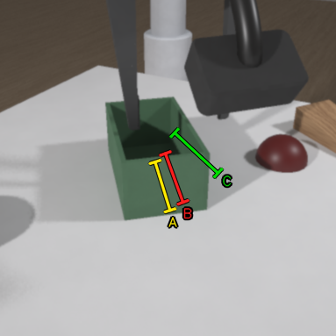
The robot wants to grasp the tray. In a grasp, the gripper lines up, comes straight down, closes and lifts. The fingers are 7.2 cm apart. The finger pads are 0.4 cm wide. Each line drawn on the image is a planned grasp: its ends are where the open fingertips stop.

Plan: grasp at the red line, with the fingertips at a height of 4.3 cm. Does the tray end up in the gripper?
Yes.
